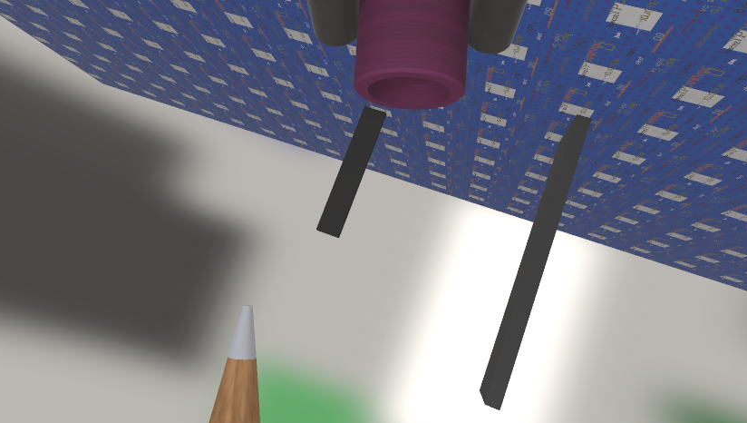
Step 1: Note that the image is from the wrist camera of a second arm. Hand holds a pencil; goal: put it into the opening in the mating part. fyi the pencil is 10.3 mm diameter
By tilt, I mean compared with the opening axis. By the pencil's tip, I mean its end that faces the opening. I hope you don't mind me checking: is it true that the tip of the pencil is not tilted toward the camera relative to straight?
Yes
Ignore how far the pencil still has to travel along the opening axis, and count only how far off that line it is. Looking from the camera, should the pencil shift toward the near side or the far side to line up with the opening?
Far side
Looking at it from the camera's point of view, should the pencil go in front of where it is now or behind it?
behind
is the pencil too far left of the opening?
yes
